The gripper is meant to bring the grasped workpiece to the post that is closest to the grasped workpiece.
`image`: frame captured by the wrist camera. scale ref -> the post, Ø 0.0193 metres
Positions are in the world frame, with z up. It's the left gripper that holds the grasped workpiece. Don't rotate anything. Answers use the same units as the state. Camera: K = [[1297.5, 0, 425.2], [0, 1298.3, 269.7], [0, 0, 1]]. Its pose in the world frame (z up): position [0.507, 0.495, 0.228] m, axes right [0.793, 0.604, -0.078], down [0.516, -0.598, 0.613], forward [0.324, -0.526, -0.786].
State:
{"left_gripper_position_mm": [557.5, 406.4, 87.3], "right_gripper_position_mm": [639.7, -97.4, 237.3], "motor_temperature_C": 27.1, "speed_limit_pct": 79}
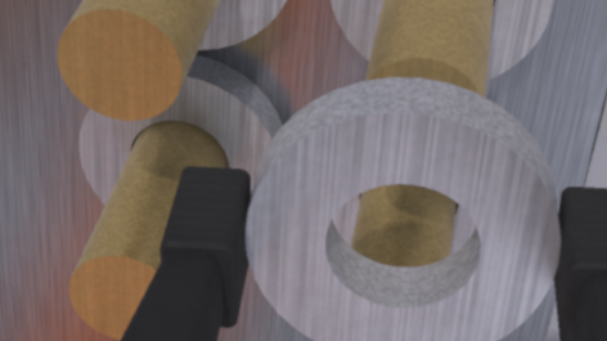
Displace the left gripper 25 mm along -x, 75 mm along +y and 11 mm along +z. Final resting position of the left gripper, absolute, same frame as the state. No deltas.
[532.5, 481.4, 98.3]
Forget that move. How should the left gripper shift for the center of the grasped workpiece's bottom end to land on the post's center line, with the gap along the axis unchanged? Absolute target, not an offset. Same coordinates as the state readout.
[558.9, 404.5, 87.3]
